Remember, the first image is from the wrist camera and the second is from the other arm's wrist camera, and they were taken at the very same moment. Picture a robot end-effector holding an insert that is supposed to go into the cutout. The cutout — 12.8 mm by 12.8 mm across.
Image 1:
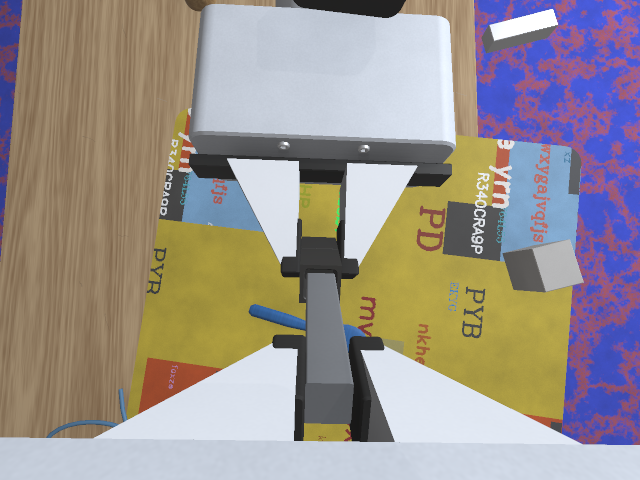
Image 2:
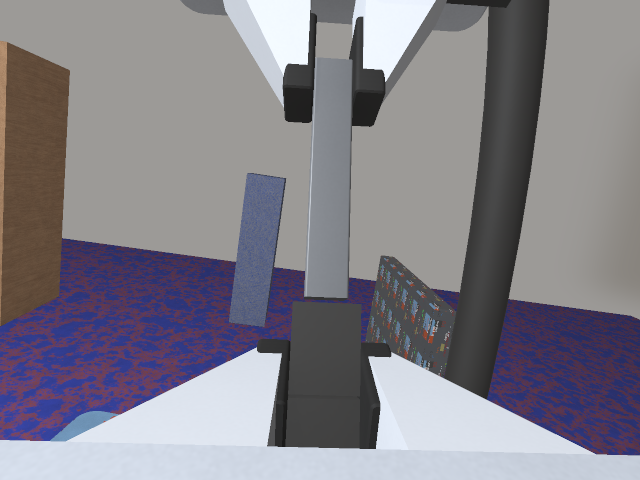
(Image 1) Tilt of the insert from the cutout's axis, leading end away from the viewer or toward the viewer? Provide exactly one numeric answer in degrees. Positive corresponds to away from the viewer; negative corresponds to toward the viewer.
0

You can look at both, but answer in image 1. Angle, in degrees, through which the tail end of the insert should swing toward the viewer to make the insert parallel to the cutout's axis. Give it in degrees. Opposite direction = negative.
0
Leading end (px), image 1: (320, 286)
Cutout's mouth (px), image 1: (320, 284)
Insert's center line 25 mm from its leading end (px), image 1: (322, 315)
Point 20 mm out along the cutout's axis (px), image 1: (321, 307)
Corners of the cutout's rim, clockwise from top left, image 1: (304, 269), (336, 270), (335, 299), (303, 298)
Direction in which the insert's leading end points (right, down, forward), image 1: [-0.03, -0.29, 0.96]
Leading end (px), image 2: (325, 298)
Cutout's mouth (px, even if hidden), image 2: (325, 304)
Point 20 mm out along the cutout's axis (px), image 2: (327, 231)
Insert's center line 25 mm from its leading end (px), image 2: (328, 208)
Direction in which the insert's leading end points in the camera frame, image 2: [-0.04, 0.98, -0.22]
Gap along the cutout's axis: 1.5 mm
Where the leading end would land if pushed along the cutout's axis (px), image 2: (325, 304)
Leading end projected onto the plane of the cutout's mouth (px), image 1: (320, 284)
